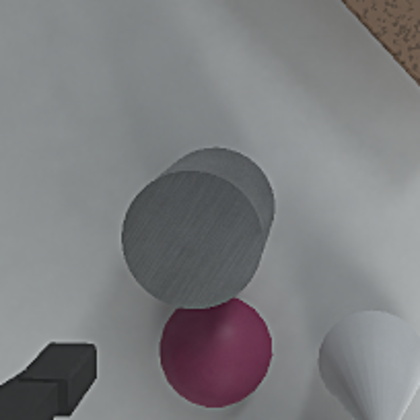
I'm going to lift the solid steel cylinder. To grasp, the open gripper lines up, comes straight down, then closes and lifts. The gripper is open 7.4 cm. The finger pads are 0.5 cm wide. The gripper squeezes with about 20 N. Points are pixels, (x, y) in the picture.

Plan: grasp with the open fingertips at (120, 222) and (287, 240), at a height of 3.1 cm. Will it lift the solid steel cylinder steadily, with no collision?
Yes
